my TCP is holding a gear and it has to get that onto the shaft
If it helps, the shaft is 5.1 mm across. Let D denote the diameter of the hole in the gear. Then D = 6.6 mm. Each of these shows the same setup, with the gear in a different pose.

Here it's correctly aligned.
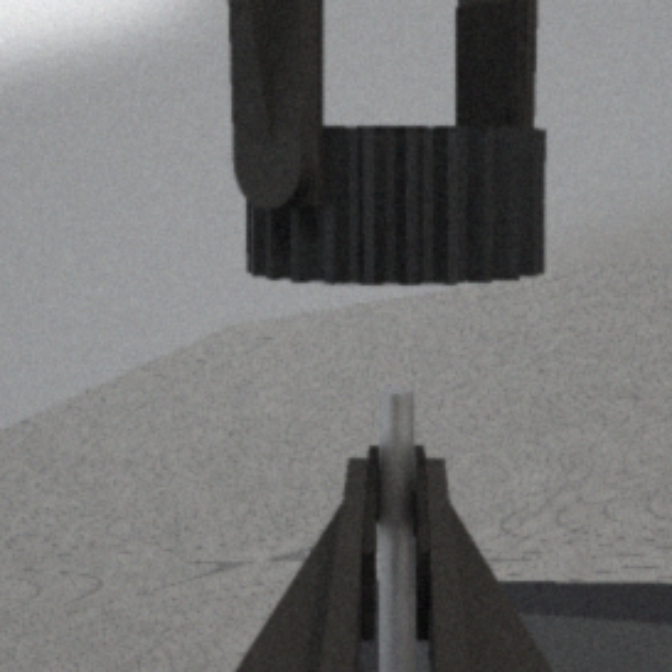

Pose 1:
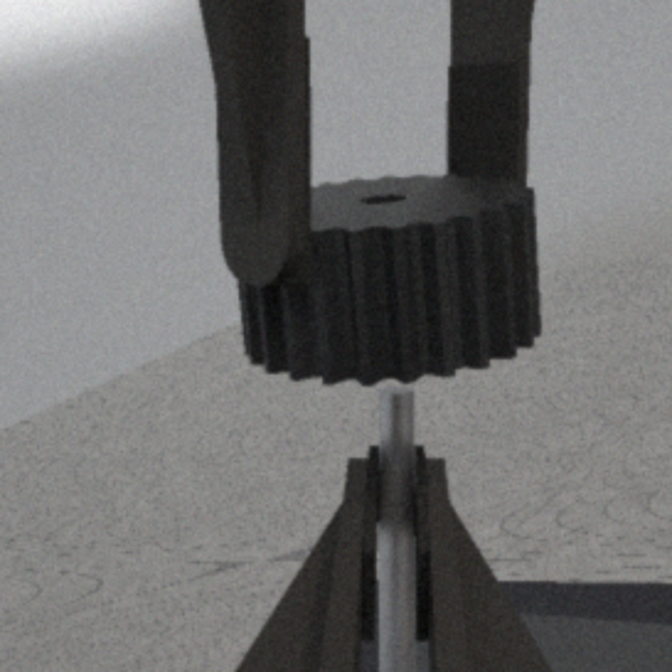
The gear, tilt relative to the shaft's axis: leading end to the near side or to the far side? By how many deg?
8° to the far side
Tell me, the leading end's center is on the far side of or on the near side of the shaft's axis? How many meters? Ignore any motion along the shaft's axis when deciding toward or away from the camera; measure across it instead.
0.0004 m to the near side
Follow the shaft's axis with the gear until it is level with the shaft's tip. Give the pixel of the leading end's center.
[393, 390]
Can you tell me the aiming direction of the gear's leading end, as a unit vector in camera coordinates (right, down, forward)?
[0.07, 0.97, 0.21]

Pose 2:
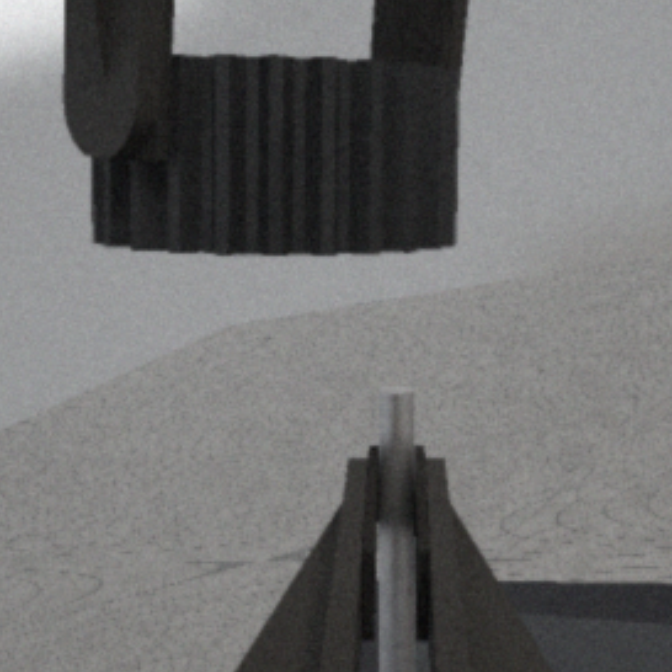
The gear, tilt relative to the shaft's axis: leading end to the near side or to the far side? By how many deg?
0°
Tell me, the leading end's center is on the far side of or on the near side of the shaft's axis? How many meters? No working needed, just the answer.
0.0267 m to the near side
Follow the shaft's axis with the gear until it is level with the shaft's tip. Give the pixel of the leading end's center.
[279, 436]
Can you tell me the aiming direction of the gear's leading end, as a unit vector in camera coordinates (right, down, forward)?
[-0.02, 1.00, 0.08]

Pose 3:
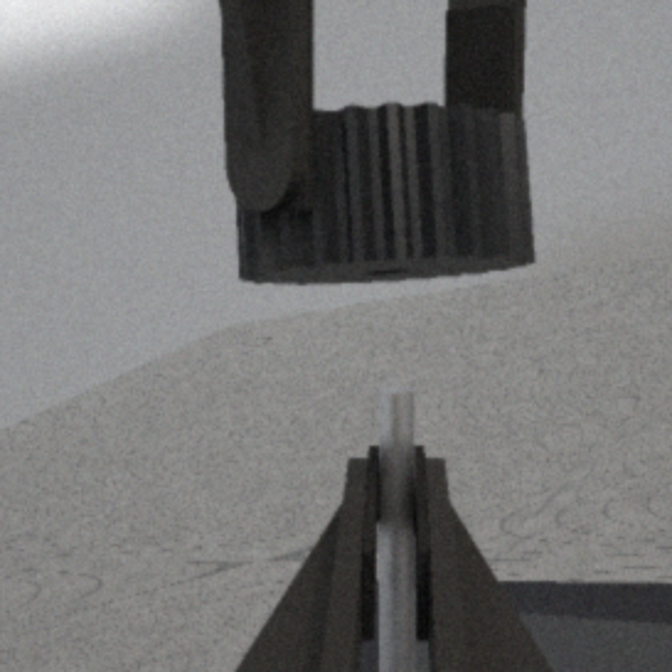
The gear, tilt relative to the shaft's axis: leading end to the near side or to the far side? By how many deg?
10° to the near side
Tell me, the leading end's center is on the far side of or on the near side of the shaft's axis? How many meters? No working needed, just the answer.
0.0007 m to the far side
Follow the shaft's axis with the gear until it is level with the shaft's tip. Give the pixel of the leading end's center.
[388, 389]
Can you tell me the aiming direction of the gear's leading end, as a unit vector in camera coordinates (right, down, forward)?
[0.06, 0.99, -0.10]

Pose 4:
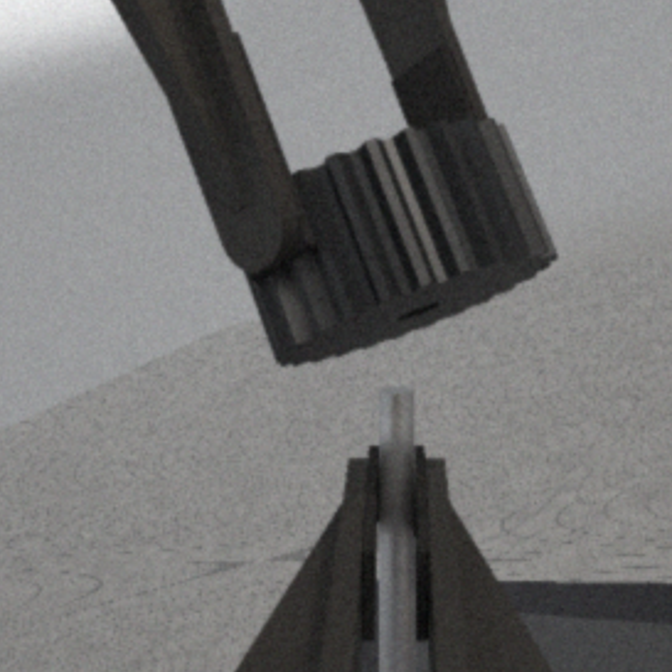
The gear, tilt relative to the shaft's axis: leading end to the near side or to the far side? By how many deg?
16° to the near side
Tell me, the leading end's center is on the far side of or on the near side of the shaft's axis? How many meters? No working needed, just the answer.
0.0024 m to the near side
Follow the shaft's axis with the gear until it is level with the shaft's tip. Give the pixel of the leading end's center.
[418, 393]
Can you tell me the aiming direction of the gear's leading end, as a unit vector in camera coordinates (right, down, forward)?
[0.36, 0.92, -0.18]
